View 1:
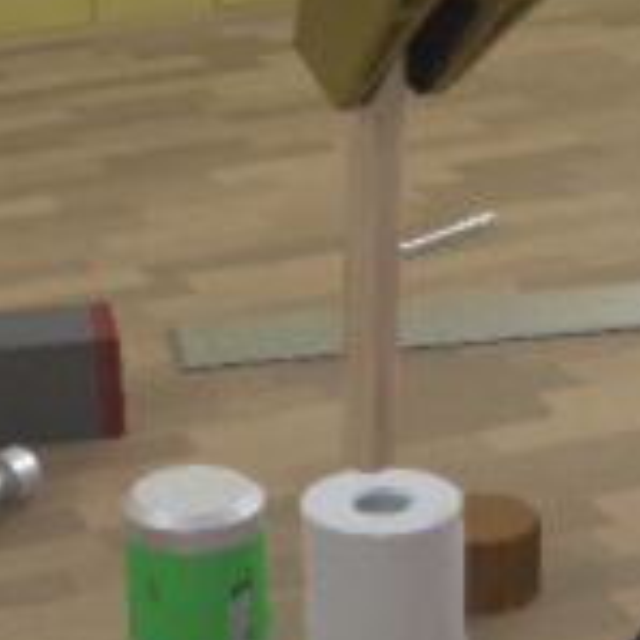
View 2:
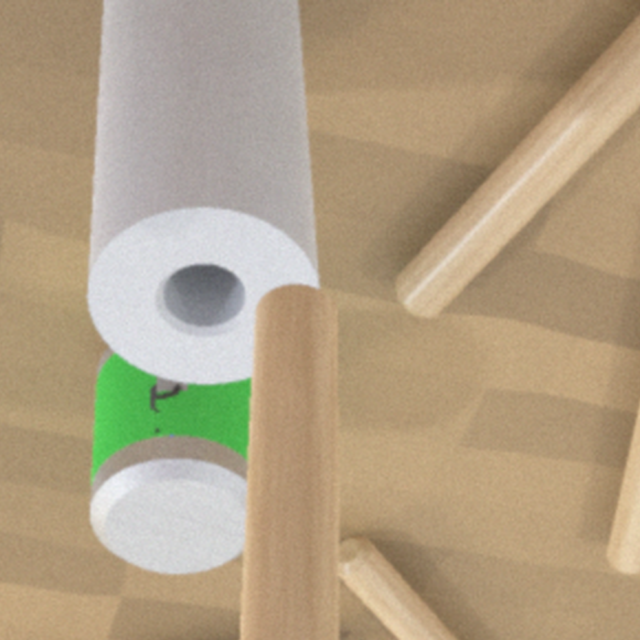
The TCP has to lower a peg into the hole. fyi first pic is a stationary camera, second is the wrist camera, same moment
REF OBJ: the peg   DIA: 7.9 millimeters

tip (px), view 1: (368, 467)
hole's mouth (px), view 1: (381, 500)
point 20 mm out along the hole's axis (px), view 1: (377, 375)
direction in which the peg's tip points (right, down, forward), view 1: [0.01, 0.95, 0.30]
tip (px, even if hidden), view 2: (296, 305)
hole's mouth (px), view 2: (204, 300)
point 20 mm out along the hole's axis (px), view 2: (206, 442)
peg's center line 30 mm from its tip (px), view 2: (291, 548)
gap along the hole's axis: 11.0 mm
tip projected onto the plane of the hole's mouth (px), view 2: (292, 231)
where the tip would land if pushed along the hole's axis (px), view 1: (370, 536)

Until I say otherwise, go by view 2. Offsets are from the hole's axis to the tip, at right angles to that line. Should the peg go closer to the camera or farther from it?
Farther

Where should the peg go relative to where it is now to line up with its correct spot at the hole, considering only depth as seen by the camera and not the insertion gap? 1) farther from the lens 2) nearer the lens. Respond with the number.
1

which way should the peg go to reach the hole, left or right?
left

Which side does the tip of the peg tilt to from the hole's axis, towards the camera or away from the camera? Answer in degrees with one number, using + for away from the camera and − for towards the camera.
0

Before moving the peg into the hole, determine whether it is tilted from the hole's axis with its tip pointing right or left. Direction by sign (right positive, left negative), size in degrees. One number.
+3

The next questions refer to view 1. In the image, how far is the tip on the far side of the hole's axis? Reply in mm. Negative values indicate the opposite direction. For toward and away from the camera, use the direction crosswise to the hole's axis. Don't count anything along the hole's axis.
-12.5

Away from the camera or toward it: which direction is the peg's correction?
Away from the camera.
